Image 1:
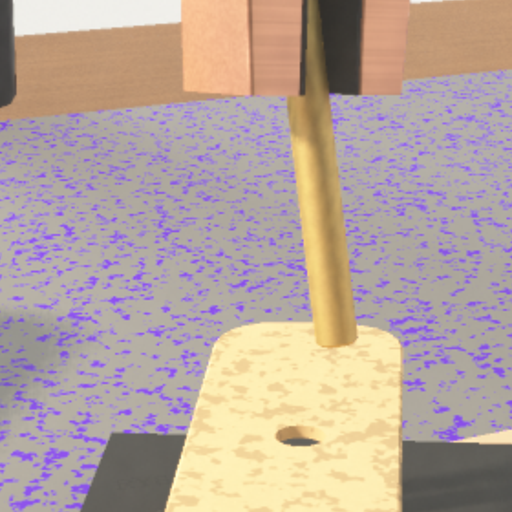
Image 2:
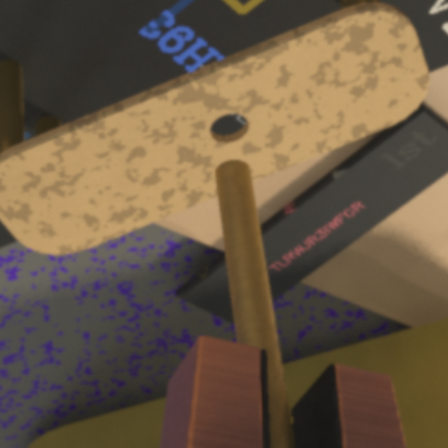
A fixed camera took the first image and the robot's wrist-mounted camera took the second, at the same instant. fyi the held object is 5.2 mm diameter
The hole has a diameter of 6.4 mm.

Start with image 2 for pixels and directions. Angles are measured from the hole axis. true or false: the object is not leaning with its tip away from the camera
true

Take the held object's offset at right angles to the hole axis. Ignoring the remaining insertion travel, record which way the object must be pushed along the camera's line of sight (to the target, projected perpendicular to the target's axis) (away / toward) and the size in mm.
Away, 4.4 mm

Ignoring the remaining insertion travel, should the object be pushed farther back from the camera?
Yes.

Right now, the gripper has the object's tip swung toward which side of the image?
Right

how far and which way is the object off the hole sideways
1.2 mm left
